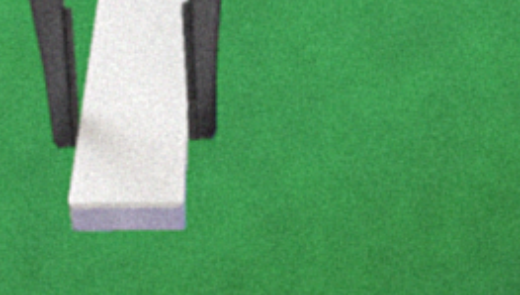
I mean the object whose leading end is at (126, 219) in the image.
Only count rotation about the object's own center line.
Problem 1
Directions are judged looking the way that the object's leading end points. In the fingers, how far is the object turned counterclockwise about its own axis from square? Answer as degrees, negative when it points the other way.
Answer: -2
